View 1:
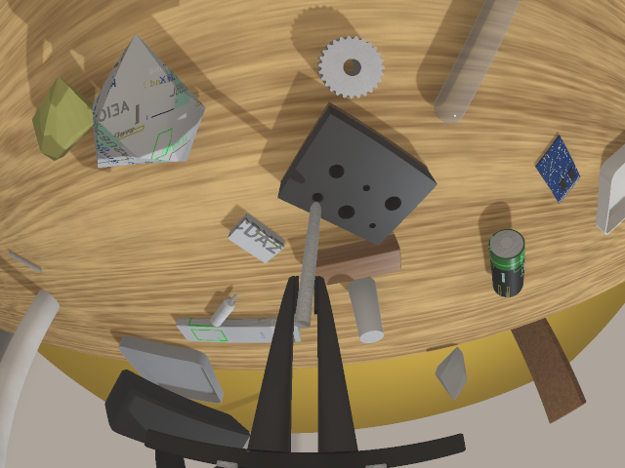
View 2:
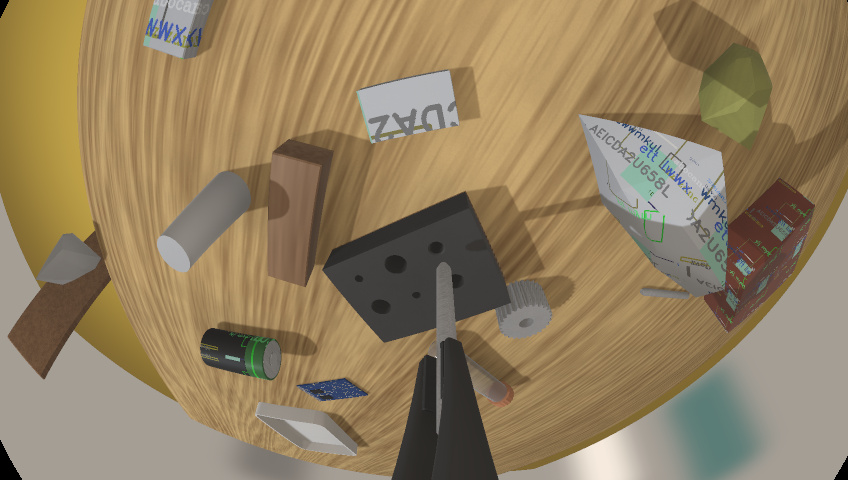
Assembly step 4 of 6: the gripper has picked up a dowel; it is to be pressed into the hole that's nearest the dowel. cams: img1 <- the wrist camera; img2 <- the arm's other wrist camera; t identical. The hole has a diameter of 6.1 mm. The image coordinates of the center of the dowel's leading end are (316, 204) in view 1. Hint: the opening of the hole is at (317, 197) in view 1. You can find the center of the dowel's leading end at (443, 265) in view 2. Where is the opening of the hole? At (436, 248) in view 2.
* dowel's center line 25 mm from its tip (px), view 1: (312, 237)
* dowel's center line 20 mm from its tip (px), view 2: (444, 296)
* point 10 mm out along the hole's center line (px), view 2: (436, 262)
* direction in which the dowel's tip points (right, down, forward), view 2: [0.02, -0.42, 0.91]
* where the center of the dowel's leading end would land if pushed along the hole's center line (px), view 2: (443, 250)
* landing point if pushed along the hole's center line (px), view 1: (316, 193)
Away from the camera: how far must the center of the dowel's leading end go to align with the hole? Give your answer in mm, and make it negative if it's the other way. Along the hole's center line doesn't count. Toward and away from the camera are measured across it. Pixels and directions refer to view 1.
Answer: +3
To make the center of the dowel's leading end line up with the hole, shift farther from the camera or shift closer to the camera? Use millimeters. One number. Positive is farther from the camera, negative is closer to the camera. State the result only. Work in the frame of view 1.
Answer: +3
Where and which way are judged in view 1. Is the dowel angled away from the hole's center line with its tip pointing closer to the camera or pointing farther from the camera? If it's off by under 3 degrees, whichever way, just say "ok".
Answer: ok
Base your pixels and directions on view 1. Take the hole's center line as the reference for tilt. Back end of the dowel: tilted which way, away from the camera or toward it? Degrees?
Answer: Away from the camera, 2°
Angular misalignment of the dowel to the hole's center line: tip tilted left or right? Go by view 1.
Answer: right
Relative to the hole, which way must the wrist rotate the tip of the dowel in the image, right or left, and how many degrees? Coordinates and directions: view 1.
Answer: Left, 4 degrees
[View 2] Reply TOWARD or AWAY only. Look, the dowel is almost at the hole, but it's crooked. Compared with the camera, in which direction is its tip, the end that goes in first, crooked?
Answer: AWAY
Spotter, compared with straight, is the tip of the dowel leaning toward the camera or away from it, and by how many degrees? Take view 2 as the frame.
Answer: Away from the camera, 4°
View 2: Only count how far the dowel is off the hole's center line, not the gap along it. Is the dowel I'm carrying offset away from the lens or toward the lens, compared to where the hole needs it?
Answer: It's offset away from the lens.
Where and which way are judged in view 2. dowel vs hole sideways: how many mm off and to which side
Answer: 3 mm, right
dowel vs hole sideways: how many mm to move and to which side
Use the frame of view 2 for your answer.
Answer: 3 mm, left
